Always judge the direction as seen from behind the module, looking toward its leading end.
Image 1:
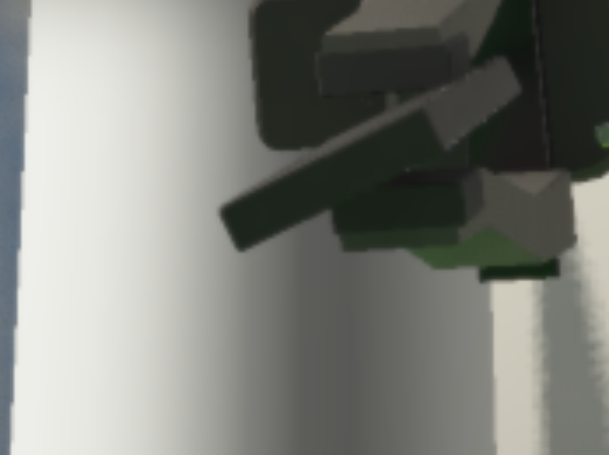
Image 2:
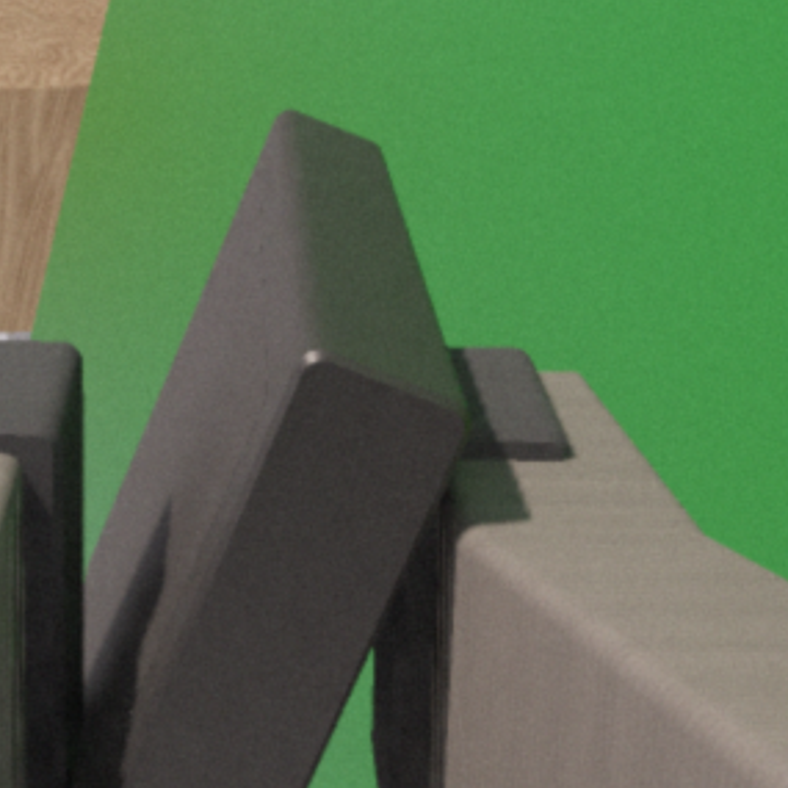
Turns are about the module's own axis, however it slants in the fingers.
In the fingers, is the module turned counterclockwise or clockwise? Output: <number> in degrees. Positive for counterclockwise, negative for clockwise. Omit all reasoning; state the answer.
-22
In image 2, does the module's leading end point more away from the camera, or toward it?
Away
